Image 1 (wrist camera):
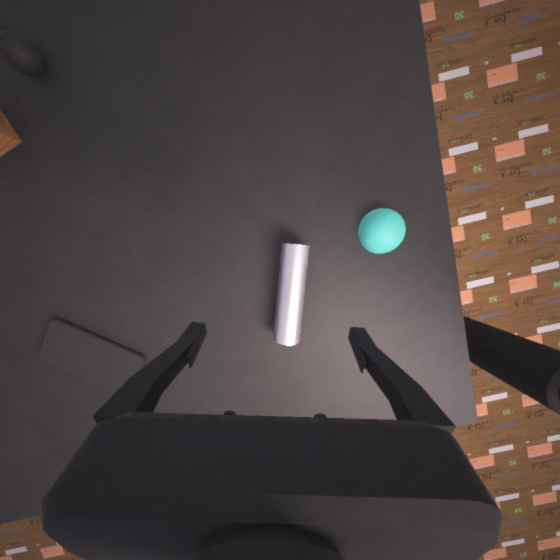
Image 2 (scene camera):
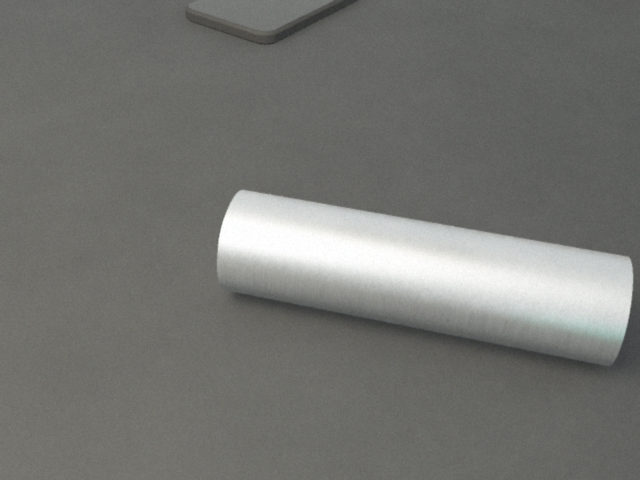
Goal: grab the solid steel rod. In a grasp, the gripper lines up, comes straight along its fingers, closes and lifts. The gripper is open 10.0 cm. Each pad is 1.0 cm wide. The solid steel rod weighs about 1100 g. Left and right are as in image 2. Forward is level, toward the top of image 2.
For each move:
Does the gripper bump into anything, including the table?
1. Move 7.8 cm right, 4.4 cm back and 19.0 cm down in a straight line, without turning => Yes.
